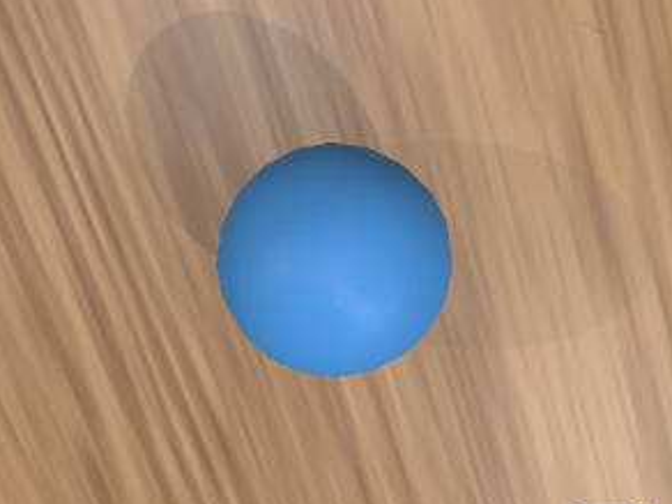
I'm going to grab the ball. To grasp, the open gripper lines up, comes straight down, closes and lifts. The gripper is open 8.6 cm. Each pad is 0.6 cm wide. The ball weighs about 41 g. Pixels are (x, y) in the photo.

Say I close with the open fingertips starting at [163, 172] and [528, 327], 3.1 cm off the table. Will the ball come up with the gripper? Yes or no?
Yes
